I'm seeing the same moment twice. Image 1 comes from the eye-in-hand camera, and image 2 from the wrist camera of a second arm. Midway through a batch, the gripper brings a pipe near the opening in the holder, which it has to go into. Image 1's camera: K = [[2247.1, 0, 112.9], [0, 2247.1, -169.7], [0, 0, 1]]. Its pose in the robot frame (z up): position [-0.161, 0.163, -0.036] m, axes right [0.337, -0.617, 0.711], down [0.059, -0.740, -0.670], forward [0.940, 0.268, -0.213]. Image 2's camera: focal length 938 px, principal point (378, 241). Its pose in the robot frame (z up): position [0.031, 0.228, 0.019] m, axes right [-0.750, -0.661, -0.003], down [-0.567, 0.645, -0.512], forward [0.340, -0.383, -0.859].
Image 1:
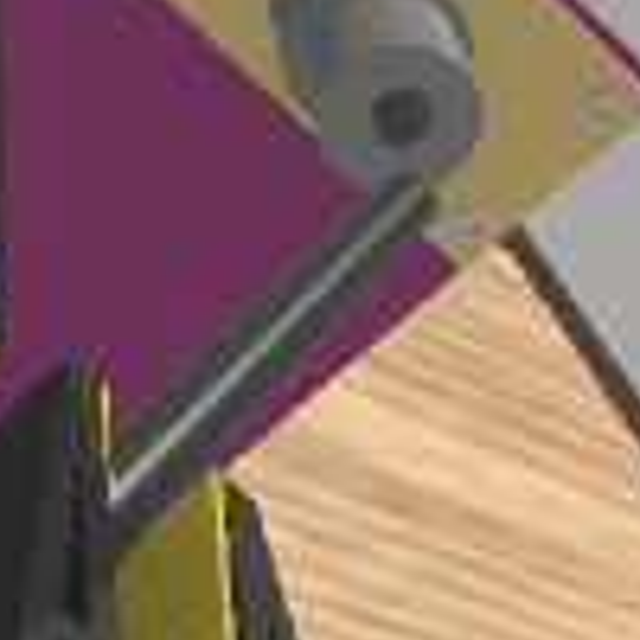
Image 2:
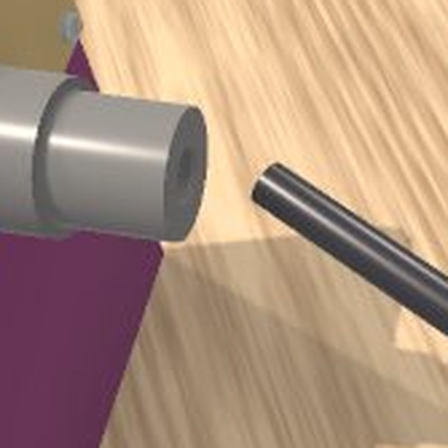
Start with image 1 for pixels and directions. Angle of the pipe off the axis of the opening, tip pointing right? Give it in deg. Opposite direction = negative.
15

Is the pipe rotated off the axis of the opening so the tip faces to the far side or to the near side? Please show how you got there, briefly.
Tip at (408, 201)
50 mm back along its center line: (293, 316)
If it were straight, that would be at (494, 465)
The difference has a component of 167.5 px to the near side
At about 9.09 px/mm, that's 167.5 / 9.09 = 18.4 mm
Its back end leans asin(18.4 / 50) = 22° that way, so its tip points to the far side
So: Far side

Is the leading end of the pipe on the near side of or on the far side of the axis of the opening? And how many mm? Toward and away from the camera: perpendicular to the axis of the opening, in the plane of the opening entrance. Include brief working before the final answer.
Image 1: tip at (408, 201), opening at (399, 120)
Image 2: tip at (266, 182), opening at (187, 174)
Let g be the gap along the axis, d the offset away from image 1's camera, and s the offset to the right in image 1
s ≈ -2.1 mm
In image 1 it looks 8.9 mm out along the axis: 0.48 g + 0.88 d + 0.01 s = 8.9
In image 2 it looks 11.5 mm out along the axis: 0.96 g + 0.25 d - 0.15 s = 11.5
Solving: g = 10.5 mm, d = 4.4 mm
So: 4.4 mm to the far side
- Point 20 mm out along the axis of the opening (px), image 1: (428, 204)
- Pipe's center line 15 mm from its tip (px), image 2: (347, 237)
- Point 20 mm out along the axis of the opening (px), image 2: (323, 194)
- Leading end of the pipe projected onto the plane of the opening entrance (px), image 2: (197, 172)
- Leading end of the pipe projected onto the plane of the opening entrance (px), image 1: (393, 157)

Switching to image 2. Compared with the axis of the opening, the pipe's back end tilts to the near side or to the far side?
Near side
